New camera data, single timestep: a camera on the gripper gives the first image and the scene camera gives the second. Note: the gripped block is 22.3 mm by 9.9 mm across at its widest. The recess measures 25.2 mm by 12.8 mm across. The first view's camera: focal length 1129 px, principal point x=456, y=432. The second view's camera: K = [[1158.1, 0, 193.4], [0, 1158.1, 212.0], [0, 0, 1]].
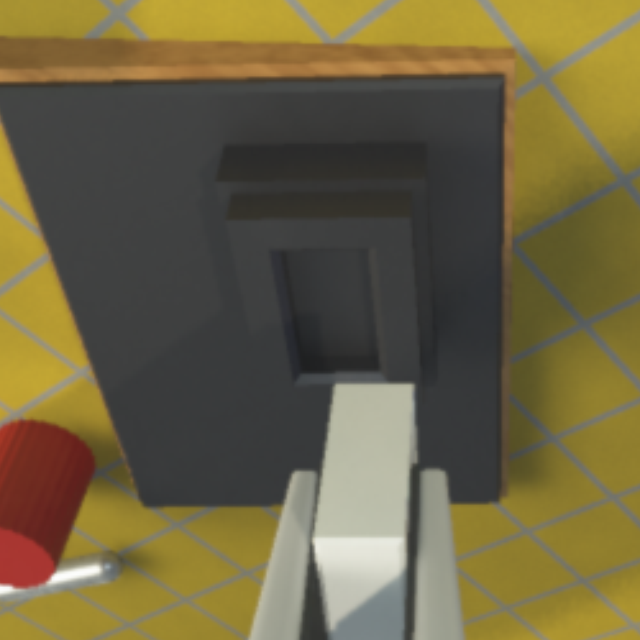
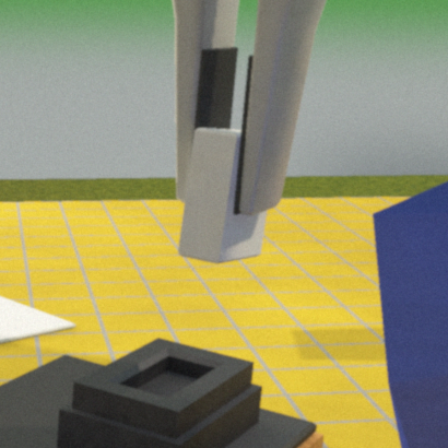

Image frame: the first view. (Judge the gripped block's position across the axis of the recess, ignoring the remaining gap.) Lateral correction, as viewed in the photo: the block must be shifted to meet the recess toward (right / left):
Left
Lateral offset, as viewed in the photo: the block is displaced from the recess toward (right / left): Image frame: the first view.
Right
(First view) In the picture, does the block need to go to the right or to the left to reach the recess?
It needs to go to the left.
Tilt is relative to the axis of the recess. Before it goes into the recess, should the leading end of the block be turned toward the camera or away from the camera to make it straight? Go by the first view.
toward
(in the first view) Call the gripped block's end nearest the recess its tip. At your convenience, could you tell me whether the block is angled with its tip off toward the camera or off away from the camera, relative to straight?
Away
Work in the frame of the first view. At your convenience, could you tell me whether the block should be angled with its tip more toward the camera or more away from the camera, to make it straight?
Toward
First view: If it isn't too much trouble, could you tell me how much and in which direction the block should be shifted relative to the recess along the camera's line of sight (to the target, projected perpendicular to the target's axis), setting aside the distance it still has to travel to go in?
4 mm away from the camera
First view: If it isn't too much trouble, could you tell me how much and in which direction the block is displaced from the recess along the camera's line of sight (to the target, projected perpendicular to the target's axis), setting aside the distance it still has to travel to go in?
4 mm toward the camera
